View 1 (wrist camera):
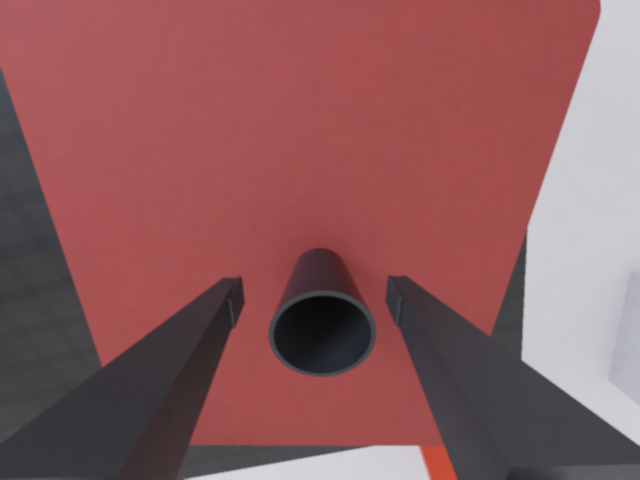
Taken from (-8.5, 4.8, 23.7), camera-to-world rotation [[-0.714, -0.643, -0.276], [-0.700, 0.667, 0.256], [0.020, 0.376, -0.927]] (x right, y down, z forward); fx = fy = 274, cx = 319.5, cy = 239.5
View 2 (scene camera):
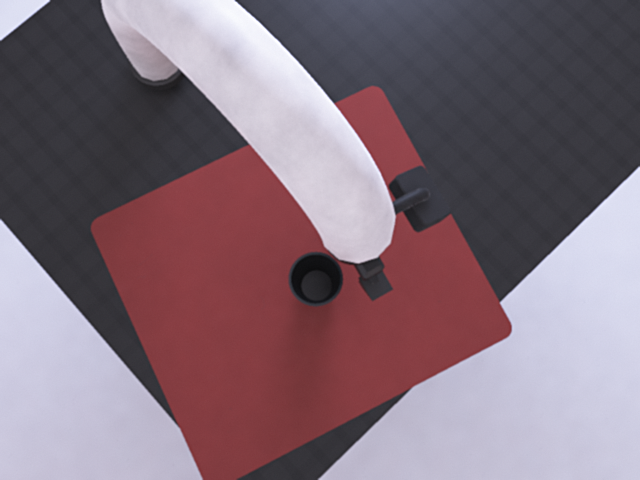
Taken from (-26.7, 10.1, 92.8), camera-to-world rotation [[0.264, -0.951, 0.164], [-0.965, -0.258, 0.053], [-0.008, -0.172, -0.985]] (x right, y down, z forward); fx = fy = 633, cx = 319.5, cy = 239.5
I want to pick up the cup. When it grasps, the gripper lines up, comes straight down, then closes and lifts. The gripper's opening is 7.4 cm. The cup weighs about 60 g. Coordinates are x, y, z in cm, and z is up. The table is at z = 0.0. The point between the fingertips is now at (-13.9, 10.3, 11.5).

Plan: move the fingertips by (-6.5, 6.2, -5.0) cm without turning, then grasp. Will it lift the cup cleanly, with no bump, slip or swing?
No

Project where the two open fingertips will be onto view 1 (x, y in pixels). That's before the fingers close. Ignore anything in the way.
(273, 351) and (364, 350)

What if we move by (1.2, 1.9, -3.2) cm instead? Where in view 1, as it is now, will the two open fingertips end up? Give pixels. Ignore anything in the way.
(222, 269) and (339, 268)

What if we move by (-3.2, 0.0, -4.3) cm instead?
(295, 283) and (401, 282)
